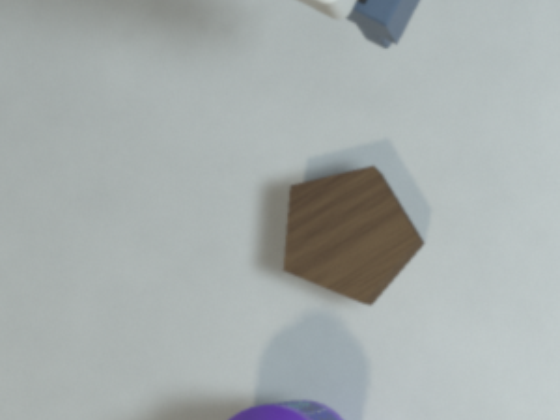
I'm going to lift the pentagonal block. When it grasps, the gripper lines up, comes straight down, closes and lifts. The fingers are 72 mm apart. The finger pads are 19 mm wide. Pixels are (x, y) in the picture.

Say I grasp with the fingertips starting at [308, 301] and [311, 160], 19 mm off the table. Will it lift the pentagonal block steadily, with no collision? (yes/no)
yes
